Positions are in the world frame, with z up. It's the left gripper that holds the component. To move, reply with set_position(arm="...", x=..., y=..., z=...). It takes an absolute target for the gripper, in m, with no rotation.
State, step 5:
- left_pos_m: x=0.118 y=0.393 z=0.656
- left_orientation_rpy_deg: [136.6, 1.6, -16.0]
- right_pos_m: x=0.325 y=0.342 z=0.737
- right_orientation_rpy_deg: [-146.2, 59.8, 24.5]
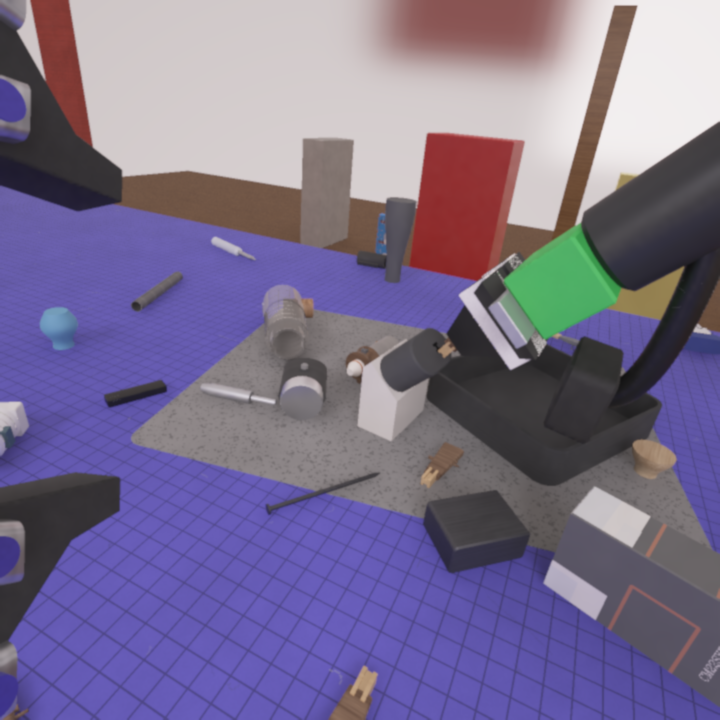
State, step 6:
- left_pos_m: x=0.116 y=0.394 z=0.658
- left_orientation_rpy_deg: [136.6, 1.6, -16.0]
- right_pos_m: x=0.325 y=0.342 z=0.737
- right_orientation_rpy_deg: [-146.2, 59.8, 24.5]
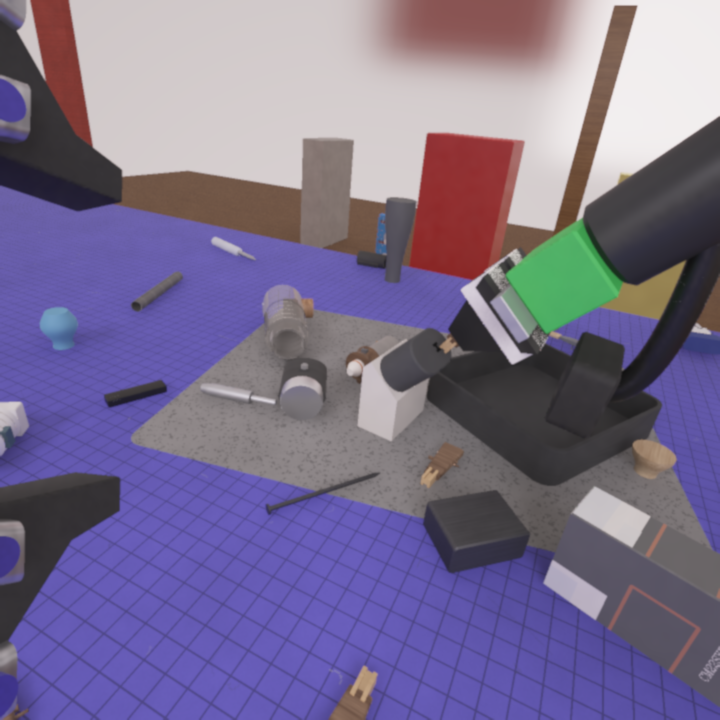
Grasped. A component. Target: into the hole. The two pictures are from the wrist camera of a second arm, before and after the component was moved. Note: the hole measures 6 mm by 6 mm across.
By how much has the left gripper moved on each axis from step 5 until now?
x=-0.002 y=0.001 z=0.002
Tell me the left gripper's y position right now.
0.394
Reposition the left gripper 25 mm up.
set_position(arm="left", x=0.116, y=0.394, z=0.683)
